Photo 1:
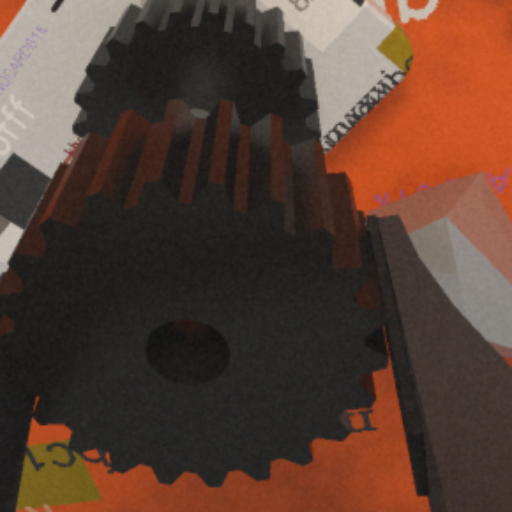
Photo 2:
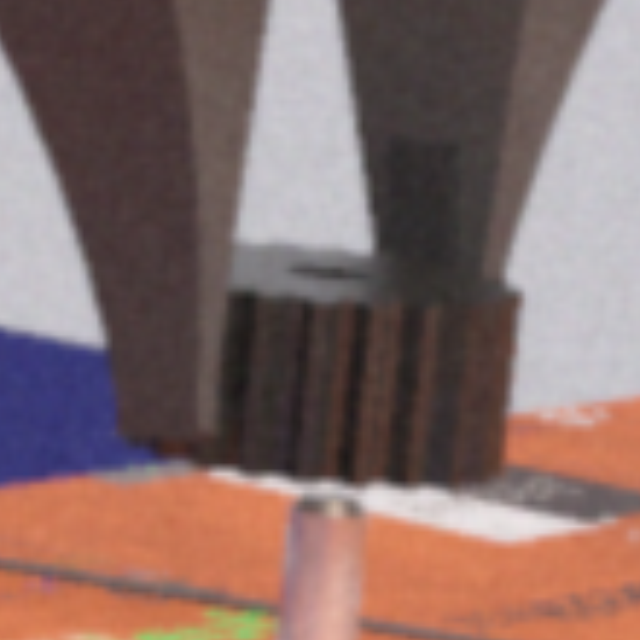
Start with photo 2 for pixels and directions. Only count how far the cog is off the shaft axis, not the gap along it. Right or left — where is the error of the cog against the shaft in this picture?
Left
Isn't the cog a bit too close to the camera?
Yes
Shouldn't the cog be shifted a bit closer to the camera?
No
